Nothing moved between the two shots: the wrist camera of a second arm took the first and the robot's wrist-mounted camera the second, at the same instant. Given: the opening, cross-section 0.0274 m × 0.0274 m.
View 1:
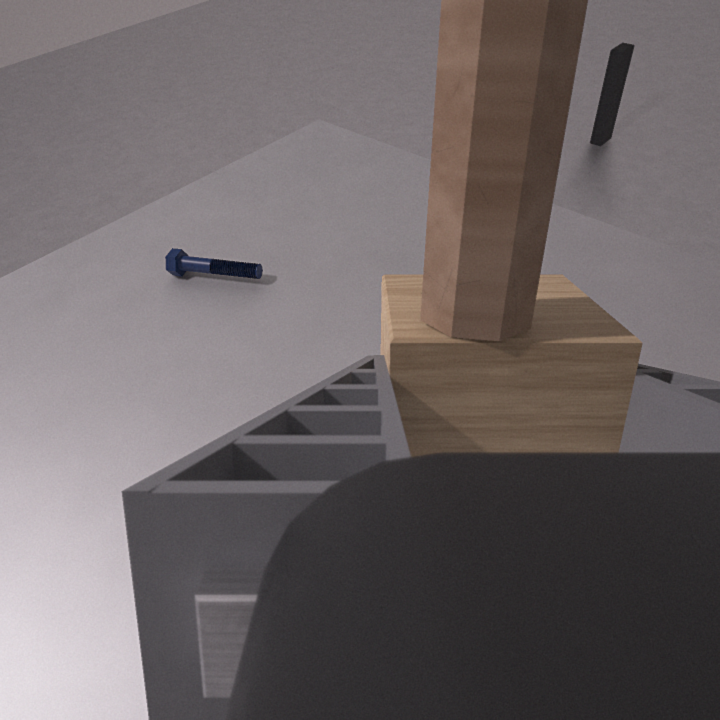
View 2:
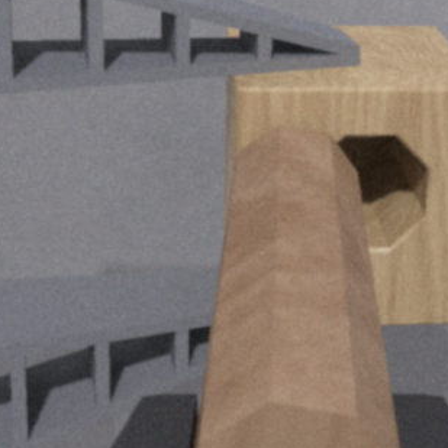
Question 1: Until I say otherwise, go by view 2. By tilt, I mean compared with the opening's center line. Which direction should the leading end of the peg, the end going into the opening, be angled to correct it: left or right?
left
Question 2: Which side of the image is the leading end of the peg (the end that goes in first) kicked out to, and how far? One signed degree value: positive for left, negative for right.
-5°
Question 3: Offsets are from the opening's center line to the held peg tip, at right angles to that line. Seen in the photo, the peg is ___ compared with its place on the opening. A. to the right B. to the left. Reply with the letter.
B
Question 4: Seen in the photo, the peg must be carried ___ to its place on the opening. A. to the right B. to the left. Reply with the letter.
A
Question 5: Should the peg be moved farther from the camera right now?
Yes
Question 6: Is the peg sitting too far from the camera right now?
No
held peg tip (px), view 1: [474, 315]
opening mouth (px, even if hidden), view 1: [474, 299]
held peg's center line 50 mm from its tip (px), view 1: [500, 98]
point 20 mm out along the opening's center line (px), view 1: [480, 228]
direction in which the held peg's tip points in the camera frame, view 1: [-0.01, 0.87, 0.50]
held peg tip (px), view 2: [293, 184]
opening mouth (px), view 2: [368, 194]
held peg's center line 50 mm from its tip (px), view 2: [293, 299]
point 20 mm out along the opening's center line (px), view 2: [384, 233]
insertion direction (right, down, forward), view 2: [-0.10, -0.26, 0.96]
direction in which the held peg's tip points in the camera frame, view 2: [0.00, -0.26, 0.96]
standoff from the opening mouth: 1.5 mm
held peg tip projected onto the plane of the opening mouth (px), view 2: [292, 181]
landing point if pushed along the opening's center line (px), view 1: [474, 320]
